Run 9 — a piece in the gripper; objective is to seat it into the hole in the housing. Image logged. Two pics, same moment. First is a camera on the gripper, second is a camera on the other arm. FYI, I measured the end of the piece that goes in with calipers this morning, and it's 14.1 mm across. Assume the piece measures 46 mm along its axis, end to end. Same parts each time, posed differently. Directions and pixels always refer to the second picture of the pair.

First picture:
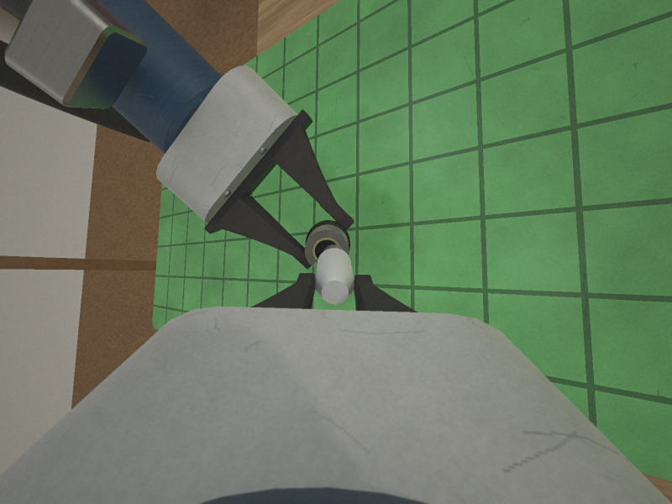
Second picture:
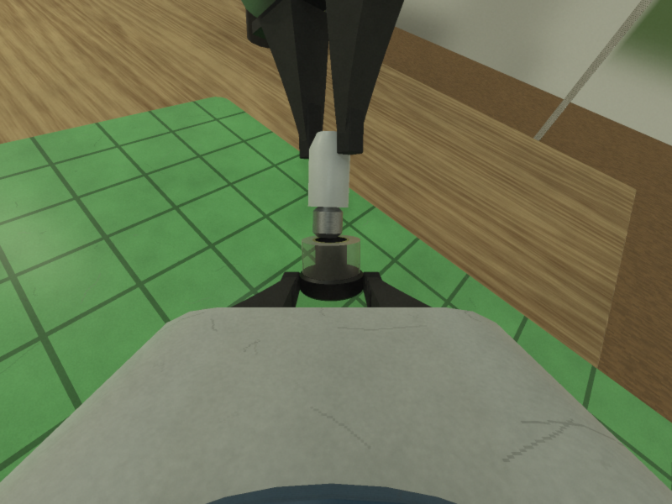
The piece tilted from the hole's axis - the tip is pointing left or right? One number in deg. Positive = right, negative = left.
-2
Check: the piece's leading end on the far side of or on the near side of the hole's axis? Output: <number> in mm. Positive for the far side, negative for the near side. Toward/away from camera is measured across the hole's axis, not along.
4.4
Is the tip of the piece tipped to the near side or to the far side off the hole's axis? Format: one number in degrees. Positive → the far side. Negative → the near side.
-4
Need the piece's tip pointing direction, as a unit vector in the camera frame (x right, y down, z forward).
[-0.03, 0.99, 0.14]

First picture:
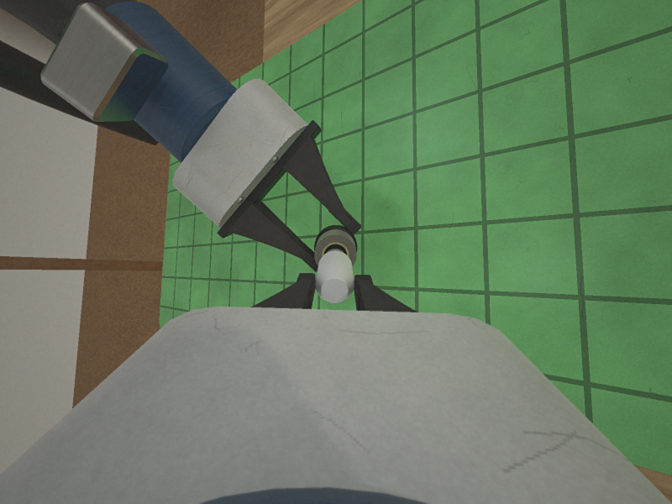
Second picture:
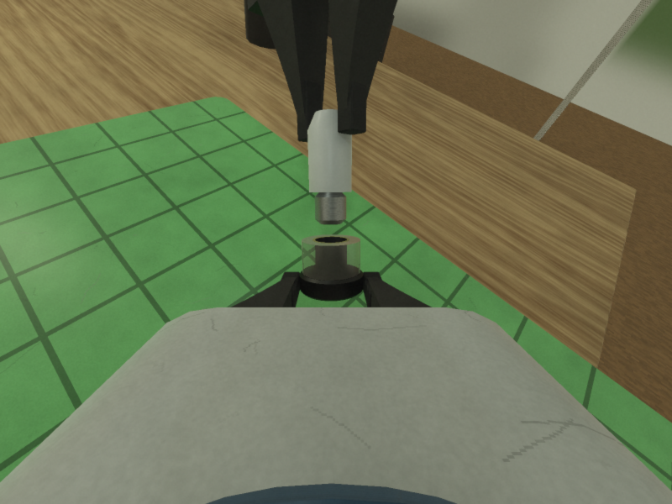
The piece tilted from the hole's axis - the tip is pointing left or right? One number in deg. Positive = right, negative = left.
0
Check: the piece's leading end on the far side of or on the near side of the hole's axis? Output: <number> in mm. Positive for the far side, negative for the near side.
0.0
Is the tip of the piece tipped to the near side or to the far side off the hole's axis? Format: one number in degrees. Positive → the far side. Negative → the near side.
0
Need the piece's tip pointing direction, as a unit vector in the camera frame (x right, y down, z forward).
[0.01, 0.98, 0.22]

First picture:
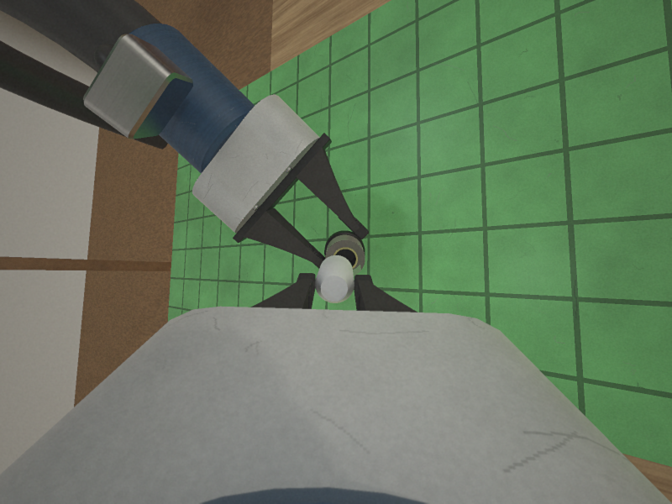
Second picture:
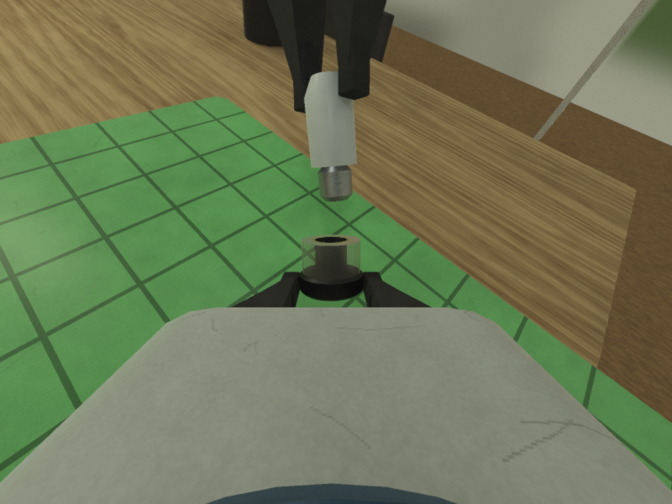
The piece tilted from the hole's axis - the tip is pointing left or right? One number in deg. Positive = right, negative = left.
4
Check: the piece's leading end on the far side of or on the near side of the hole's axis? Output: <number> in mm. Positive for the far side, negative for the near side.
-5.3
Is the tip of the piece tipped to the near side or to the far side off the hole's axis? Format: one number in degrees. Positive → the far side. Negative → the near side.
6
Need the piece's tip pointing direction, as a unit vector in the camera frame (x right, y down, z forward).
[0.08, 0.95, 0.31]

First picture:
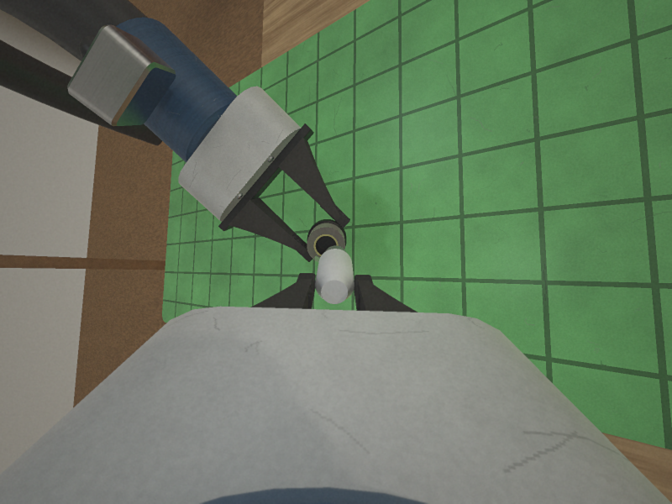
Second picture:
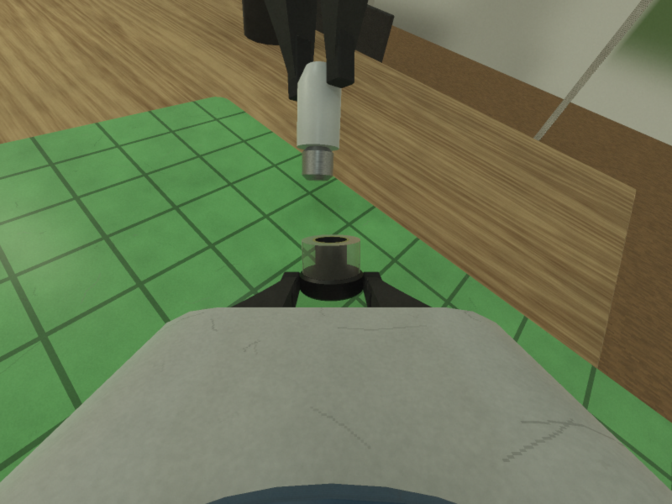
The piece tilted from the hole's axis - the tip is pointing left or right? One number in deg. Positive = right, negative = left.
-3
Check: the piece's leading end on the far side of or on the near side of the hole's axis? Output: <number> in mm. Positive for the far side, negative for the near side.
4.2
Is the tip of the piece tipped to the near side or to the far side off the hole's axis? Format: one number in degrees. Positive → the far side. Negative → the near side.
-2
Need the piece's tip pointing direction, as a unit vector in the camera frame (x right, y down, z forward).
[-0.04, 0.98, 0.18]
